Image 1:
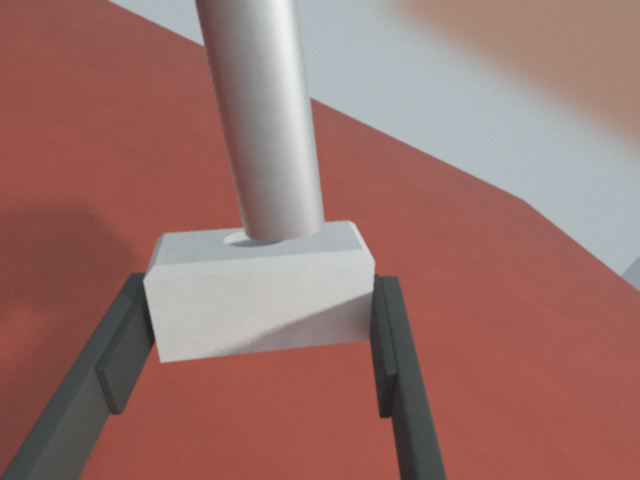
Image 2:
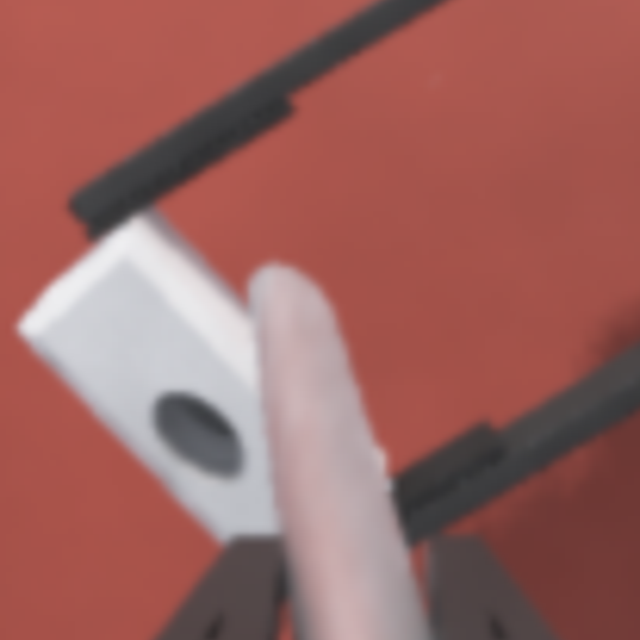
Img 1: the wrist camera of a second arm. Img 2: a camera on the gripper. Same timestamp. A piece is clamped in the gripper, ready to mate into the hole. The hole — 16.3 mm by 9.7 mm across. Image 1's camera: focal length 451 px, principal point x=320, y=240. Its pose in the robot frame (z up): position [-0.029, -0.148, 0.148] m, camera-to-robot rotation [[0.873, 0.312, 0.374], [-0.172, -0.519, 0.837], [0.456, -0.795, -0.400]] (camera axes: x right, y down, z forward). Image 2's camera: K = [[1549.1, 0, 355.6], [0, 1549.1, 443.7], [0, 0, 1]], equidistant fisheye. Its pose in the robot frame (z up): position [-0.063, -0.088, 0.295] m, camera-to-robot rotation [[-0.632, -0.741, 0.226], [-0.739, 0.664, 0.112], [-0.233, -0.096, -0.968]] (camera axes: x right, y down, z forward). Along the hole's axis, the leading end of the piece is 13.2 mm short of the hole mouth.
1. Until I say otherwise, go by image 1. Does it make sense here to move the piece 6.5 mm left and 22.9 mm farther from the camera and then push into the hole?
Not yet. Tilt the piece's back end 6 degrees right, pivoting on its tip. Turn it 10 degrees counterclockwise, as seen from its back end. Then make that move, and guide it straight in.

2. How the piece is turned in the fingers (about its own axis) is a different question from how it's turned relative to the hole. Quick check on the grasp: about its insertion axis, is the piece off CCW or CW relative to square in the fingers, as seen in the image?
CCW

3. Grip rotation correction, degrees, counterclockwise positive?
-31°

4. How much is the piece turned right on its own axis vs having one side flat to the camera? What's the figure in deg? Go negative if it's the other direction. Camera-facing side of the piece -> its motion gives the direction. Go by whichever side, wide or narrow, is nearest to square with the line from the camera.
-9
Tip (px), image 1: x=284, y=228
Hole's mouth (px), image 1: x=255, y=238
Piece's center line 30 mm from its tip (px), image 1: x=258, y=70
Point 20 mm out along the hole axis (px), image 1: x=250, y=162
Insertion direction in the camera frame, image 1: [0.00, 0.89, 0.46]
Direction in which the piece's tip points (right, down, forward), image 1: [0.11, 0.87, 0.48]
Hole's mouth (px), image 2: x=199, y=438
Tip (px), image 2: x=294, y=320
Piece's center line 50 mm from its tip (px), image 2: x=328, y=475
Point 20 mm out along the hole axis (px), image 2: x=186, y=486
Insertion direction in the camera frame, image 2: [-0.02, -0.30, 0.95]
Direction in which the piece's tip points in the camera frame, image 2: [-0.10, -0.37, 0.92]
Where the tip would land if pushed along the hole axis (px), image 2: x=296, y=298
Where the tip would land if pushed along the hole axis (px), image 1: x=286, y=285

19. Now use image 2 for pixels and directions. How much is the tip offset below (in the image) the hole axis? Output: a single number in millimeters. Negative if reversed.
-19.5

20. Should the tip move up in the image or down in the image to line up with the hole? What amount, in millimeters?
Down, 19.5 mm
